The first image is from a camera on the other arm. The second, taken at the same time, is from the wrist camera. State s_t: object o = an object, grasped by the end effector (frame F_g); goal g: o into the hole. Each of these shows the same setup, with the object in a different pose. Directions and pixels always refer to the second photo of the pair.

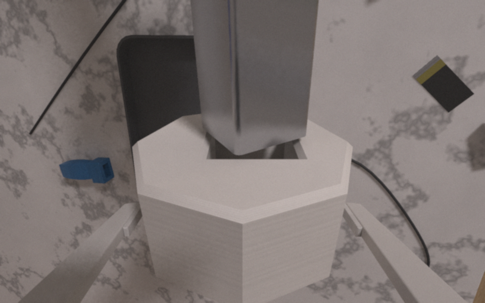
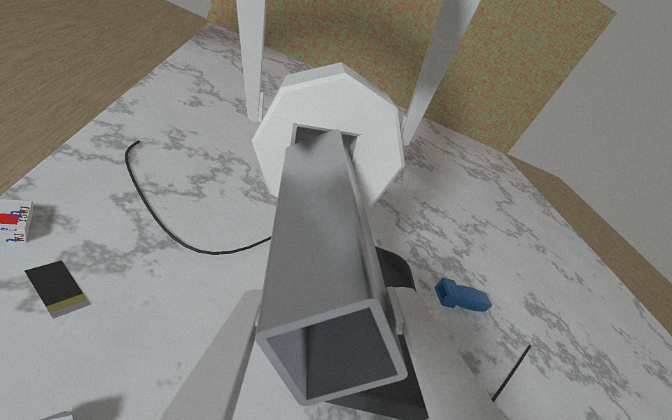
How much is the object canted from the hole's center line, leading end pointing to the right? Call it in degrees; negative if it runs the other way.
-1.2
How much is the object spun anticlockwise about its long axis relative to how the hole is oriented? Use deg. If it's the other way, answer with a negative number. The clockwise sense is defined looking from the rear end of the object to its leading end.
29.9
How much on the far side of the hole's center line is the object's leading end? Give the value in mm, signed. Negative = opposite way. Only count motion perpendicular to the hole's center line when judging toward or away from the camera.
0

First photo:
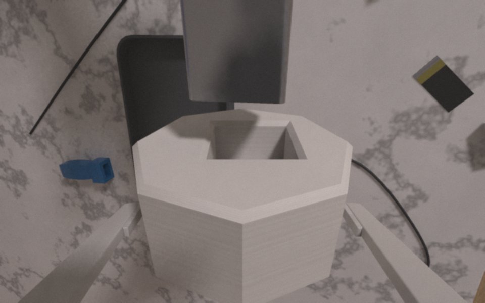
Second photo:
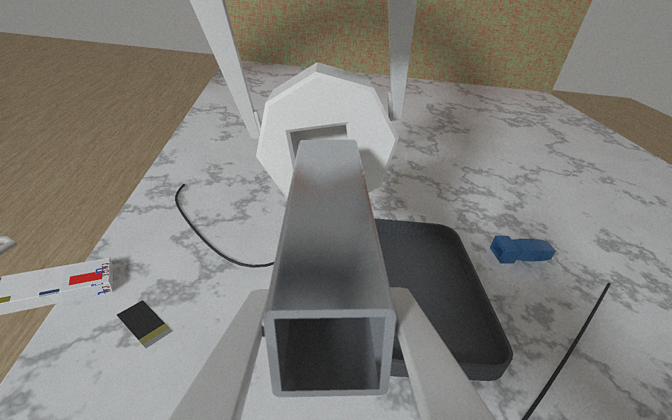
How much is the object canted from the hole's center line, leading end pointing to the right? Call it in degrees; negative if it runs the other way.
0.0
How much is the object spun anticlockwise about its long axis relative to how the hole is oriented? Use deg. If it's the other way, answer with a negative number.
-7.3
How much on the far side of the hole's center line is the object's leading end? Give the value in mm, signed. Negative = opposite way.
-1

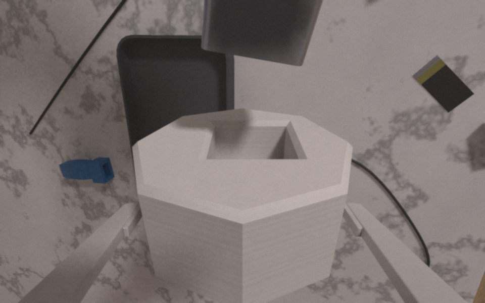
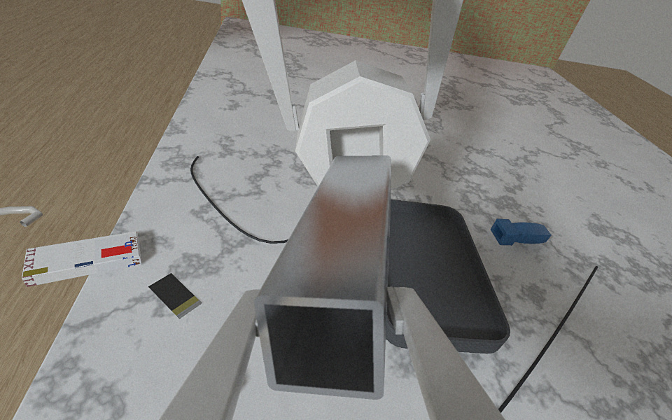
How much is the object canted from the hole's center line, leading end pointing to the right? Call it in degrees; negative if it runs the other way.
7.8
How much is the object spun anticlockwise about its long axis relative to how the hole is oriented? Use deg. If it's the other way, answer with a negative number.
-0.8
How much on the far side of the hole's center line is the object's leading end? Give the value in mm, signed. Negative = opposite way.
0

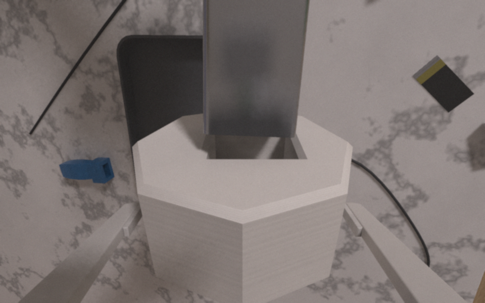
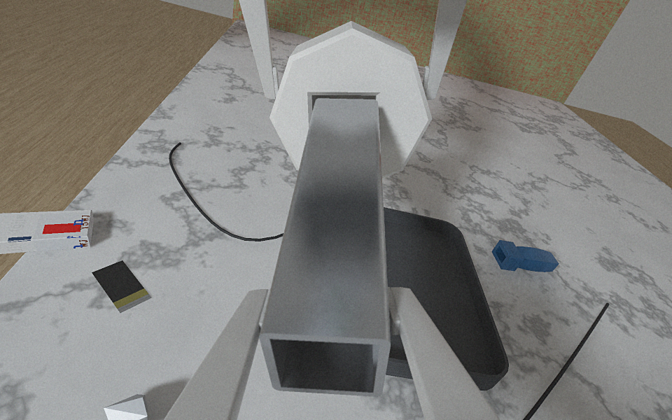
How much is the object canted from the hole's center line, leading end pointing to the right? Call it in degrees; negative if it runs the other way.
2.5
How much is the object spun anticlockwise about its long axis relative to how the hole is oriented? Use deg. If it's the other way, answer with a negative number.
0.0
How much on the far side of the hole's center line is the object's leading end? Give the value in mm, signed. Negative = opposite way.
-2

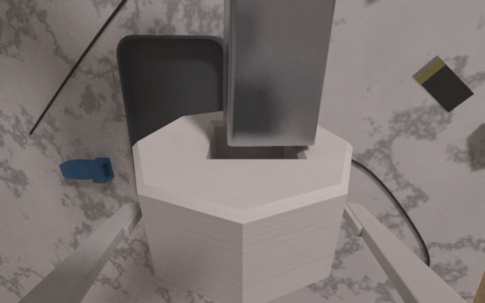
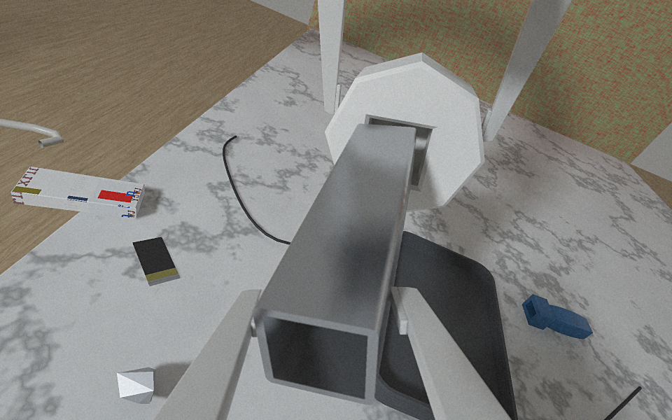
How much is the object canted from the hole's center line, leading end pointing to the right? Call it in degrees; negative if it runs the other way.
1.9
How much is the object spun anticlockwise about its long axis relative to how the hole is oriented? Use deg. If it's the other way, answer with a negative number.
7.1
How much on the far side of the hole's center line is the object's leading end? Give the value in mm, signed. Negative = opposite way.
0

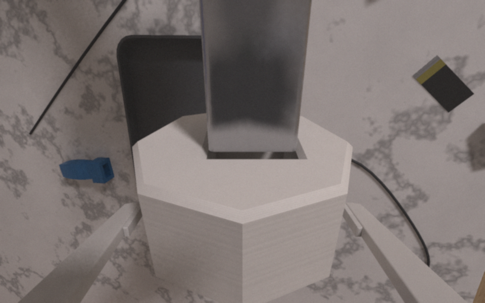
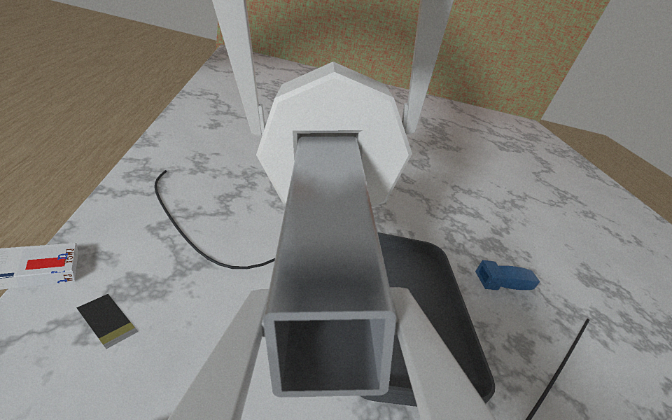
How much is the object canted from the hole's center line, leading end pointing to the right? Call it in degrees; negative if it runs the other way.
0.0
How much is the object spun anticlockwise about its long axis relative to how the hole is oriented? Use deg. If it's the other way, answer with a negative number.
0.0
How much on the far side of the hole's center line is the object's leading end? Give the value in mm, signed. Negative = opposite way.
0
